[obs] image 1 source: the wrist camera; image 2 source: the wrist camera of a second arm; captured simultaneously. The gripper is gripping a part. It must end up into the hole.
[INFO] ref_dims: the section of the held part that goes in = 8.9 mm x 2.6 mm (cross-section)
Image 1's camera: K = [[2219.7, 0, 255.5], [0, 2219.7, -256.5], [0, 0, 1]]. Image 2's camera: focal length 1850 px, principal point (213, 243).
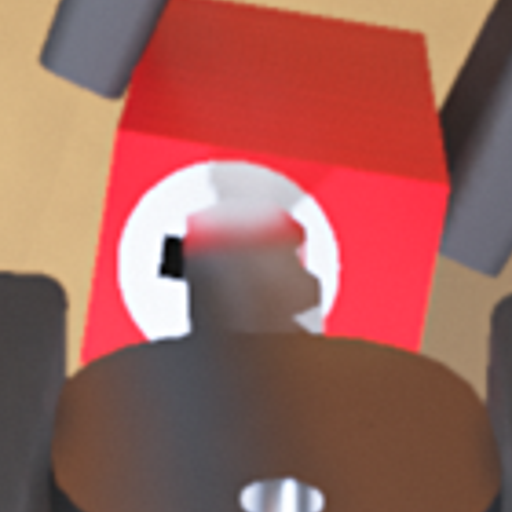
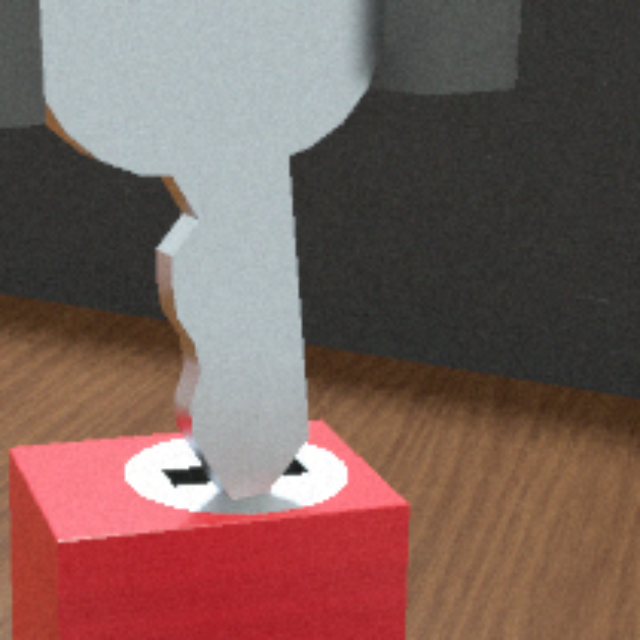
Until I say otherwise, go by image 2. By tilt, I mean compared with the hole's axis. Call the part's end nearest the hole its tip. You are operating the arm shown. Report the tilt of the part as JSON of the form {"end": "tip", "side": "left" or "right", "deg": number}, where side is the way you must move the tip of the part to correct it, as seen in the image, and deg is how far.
{"end": "tip", "side": "left", "deg": 5}
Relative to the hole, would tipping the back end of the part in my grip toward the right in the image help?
Yes
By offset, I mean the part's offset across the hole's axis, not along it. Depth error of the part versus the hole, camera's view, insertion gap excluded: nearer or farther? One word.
nearer
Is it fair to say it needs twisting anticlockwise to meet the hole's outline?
No
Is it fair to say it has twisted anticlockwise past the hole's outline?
Yes
